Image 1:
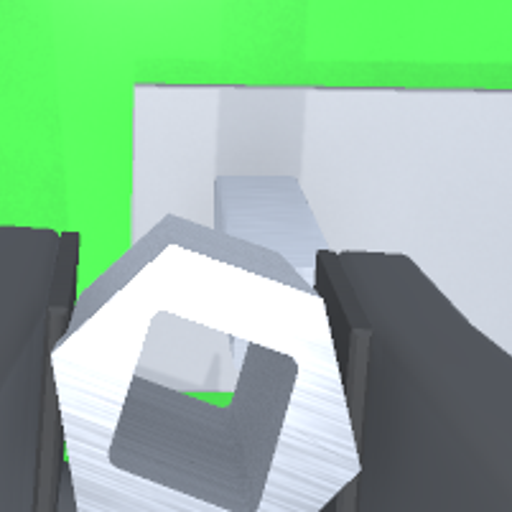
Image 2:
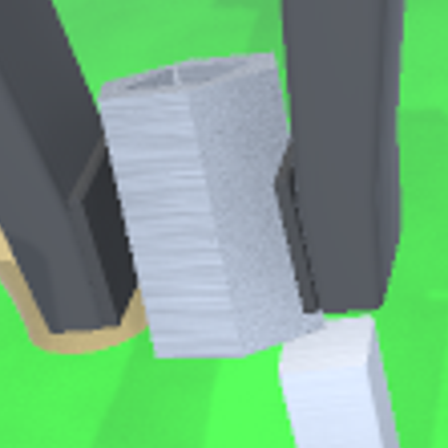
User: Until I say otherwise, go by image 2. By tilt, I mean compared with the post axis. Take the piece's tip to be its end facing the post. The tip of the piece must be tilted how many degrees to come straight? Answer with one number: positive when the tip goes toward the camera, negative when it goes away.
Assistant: -14.8°
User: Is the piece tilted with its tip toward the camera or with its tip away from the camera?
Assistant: It's tilted 14.8° with its tip toward the camera.
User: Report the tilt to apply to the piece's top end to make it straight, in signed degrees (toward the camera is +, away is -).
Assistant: +14.8°
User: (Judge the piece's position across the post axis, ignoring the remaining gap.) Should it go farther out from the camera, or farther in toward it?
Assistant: Farther in toward the camera, 2.8 mm.
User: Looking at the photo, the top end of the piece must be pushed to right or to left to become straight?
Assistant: left
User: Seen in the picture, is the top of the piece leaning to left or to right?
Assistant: right
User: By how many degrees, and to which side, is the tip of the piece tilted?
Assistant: 2.4° to the left
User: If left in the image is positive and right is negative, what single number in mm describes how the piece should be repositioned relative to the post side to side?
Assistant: -11.2 mm
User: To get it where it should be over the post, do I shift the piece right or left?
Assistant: right
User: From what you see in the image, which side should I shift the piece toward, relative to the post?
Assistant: The right
